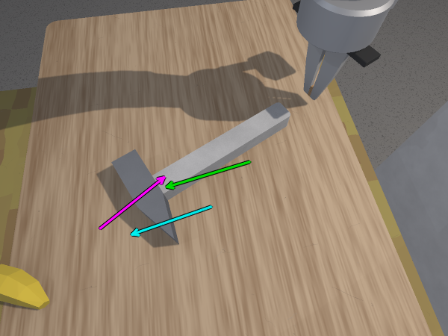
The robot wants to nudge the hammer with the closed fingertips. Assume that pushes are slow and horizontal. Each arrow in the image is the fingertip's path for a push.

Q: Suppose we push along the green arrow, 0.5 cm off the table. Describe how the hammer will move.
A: It slides, and turns counterclockwise by about 35° (seen from above).
